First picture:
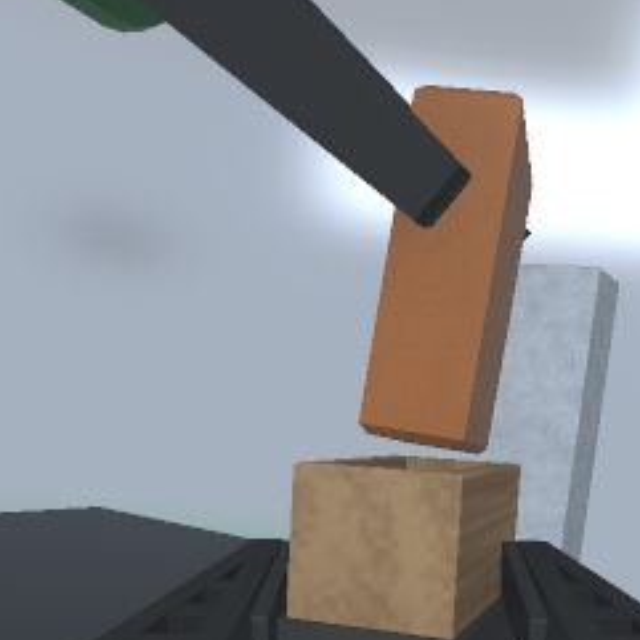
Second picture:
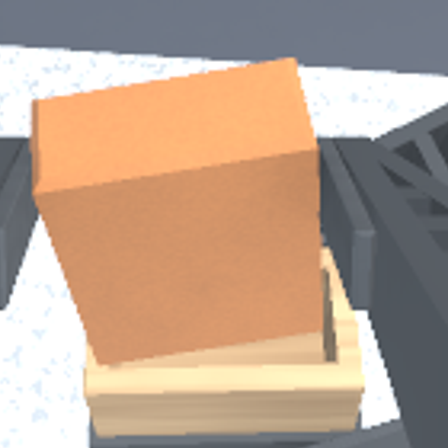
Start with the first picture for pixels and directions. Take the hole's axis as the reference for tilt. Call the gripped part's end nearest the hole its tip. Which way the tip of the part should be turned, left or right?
It should be turned to the right.
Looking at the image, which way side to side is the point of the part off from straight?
Left
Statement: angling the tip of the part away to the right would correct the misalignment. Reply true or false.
true
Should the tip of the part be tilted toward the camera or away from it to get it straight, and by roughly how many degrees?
Away from the camera, 2°
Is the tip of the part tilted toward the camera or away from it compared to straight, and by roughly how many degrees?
Toward the camera, 2°
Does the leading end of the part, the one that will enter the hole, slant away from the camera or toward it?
toward
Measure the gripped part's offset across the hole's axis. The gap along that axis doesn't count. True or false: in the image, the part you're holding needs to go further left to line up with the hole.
True
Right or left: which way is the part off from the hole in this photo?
It's off to the right.
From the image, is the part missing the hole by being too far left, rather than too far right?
No
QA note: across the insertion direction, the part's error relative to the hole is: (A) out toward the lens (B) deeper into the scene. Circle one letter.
B
